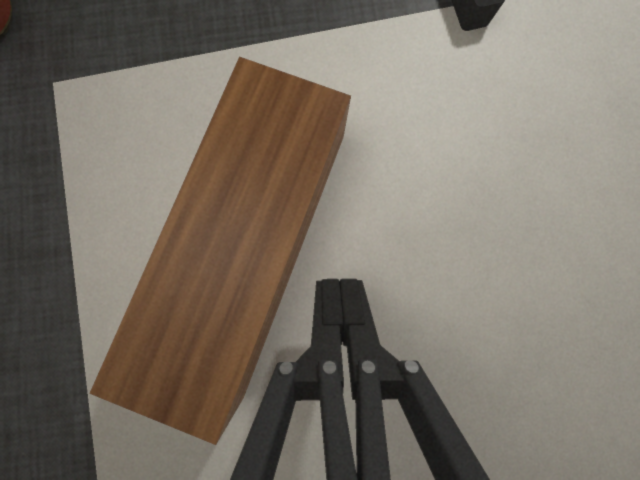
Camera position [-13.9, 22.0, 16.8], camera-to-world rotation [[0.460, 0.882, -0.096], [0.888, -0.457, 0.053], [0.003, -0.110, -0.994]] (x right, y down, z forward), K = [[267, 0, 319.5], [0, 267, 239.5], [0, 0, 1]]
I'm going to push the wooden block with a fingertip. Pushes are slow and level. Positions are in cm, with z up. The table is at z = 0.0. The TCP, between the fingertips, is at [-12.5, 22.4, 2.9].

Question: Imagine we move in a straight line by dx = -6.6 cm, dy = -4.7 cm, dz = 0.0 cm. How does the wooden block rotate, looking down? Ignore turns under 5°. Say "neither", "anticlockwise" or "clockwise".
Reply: neither

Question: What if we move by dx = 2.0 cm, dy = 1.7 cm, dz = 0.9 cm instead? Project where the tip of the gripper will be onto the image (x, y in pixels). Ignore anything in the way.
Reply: [392, 313]

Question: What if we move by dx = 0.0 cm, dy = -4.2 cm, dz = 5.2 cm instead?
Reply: [233, 365]
